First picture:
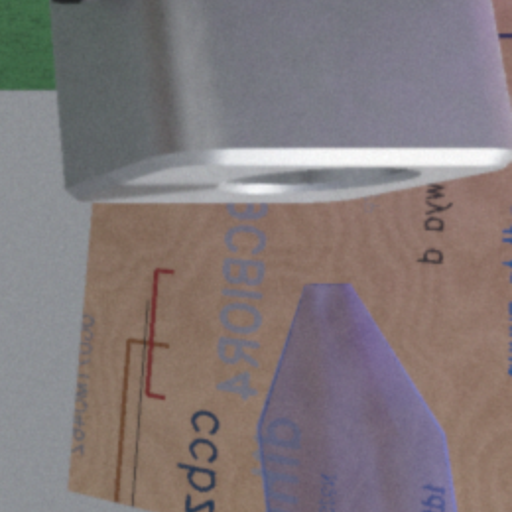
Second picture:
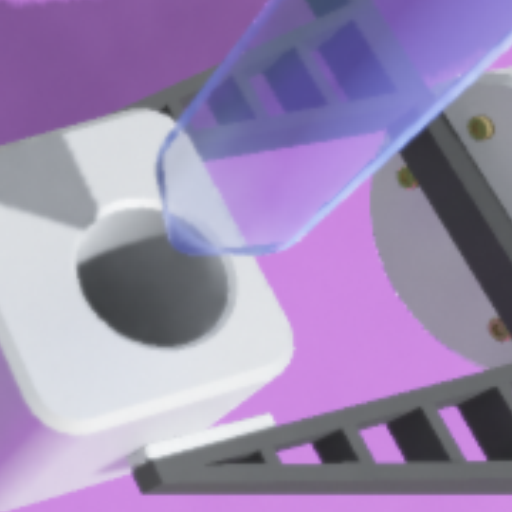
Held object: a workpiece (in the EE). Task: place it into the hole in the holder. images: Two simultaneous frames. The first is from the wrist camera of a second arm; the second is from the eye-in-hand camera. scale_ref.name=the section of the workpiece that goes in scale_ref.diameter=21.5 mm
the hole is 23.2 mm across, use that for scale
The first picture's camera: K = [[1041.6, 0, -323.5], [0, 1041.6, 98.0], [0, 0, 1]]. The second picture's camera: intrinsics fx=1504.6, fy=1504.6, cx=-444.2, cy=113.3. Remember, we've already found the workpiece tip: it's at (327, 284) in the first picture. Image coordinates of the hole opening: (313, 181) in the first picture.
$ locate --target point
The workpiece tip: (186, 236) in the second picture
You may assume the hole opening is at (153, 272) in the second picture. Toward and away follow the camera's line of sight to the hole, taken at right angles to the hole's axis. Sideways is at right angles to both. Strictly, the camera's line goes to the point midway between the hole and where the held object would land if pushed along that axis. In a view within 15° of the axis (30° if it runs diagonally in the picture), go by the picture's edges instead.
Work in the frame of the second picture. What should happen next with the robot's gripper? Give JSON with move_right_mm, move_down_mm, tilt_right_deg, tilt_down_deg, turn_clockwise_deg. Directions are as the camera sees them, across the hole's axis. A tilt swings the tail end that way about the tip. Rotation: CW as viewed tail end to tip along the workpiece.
{"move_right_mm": 0.0, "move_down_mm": 0.0, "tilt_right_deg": 0, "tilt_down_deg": 0, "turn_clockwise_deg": 0}
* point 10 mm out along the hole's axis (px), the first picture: (323, 252)
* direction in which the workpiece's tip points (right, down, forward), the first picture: [0.00, -0.98, 0.22]
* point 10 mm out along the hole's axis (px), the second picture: (176, 248)
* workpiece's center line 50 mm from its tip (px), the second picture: (336, 71)
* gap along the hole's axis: 14.4 mm
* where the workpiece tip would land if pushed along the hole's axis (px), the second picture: (153, 272)
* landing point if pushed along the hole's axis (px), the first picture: (313, 181)
